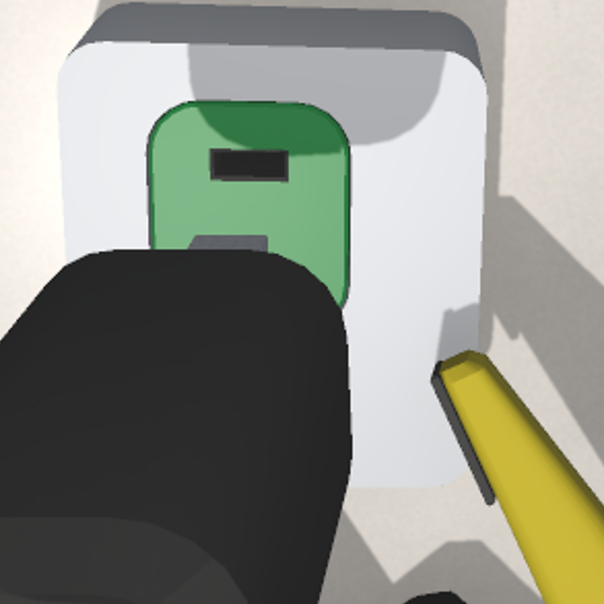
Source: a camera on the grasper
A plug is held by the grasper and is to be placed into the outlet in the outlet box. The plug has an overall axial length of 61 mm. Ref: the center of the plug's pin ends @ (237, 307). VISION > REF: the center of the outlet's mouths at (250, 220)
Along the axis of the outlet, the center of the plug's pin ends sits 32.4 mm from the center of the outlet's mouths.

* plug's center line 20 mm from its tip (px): (189, 407)
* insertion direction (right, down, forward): [-0.10, -0.33, 0.94]
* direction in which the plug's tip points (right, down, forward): [0.00, -0.33, 0.95]
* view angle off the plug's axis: 25°
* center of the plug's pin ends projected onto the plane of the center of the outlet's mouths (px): (264, 190)
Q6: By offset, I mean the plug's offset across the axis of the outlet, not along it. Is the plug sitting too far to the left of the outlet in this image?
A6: No
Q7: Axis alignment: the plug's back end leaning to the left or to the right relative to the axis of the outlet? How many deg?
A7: 5° left
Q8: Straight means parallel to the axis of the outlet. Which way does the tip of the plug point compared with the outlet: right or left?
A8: Right
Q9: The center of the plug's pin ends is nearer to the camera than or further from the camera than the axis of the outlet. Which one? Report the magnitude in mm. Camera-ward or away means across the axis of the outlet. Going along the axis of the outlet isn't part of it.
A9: 4 mm nearer
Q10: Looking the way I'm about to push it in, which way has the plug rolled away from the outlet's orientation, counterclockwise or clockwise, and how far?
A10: Counterclockwise, 3°.
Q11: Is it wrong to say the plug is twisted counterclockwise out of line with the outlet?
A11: No
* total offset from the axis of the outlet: 4 mm
